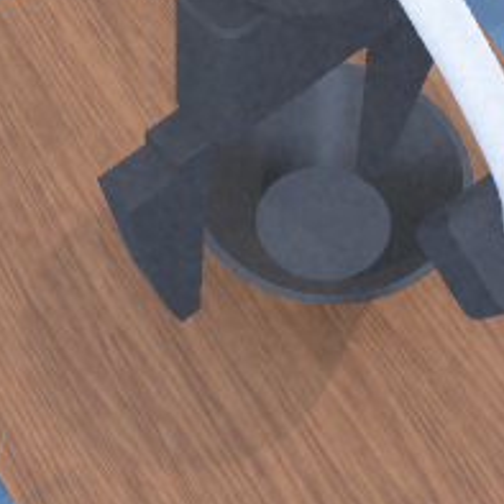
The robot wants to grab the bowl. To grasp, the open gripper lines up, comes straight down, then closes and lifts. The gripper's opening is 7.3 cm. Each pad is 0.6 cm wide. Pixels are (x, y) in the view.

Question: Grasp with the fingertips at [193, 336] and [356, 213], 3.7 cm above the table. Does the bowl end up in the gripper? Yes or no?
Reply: No
